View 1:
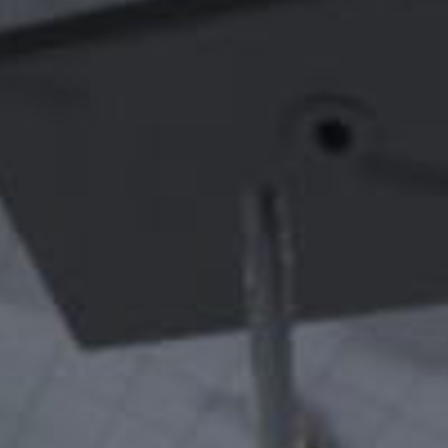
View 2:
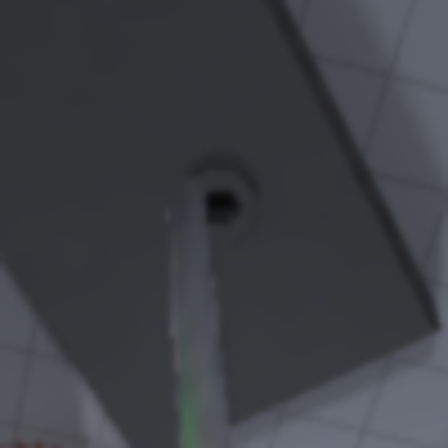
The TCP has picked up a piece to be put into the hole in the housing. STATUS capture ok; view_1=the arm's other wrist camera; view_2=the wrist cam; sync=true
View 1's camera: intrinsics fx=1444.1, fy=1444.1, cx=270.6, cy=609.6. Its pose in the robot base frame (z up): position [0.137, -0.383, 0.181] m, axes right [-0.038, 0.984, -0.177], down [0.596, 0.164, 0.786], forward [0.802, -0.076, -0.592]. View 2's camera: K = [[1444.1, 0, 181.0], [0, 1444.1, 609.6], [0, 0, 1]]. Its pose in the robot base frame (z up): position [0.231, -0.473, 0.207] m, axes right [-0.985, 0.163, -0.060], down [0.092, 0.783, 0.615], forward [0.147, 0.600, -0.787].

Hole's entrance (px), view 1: (333,137)
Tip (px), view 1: (263,202)
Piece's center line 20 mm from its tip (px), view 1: (270,301)
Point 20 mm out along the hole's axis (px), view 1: (307,236)
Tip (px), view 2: (185,193)
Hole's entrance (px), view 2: (220,208)
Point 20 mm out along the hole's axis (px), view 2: (214,272)
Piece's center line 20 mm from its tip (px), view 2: (193,292)
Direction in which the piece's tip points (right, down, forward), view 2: [-0.04, -0.76, 0.65]
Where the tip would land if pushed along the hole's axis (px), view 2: (190,160)
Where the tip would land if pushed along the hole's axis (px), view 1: (278,149)

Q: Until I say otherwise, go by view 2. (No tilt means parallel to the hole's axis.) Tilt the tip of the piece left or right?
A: Right

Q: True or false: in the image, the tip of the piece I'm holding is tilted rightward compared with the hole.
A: False

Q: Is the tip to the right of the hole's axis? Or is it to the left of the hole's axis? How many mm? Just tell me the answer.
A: Left, 4.8 mm

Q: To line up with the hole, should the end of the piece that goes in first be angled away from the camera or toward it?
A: away

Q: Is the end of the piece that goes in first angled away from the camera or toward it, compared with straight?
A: toward

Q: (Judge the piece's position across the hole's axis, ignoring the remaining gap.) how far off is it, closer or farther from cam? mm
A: closer, 5.9 mm

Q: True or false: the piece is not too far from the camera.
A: True

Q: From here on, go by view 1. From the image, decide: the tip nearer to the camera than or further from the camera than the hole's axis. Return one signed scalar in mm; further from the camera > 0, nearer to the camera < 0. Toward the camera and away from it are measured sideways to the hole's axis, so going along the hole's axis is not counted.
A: 4.1

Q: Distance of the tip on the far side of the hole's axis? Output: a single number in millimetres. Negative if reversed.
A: 4.1

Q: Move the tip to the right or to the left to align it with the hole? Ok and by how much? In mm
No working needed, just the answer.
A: Right, 6.4 mm

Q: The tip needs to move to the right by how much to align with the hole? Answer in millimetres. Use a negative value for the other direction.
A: 6.4
